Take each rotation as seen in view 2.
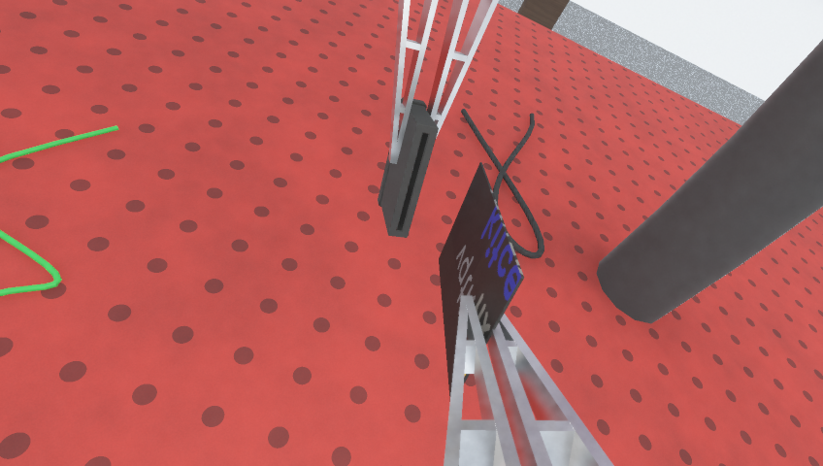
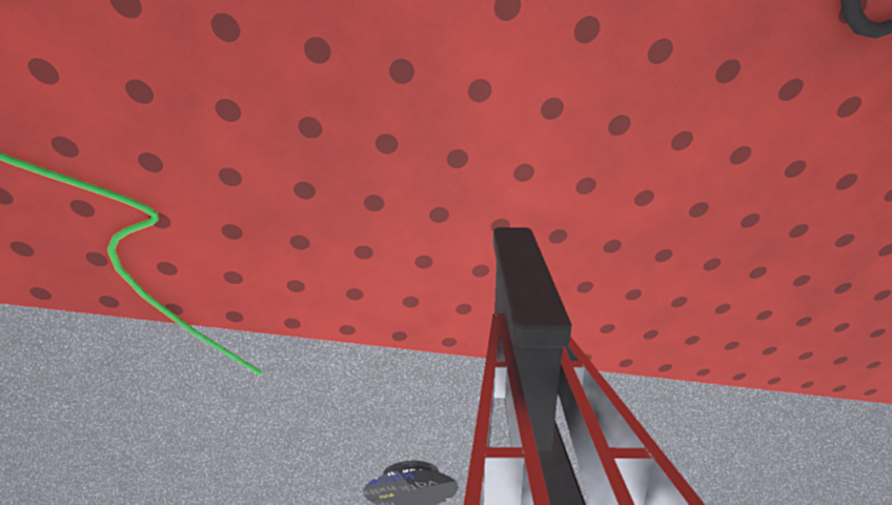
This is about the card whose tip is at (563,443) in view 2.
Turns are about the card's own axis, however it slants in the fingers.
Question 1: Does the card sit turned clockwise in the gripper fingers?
no
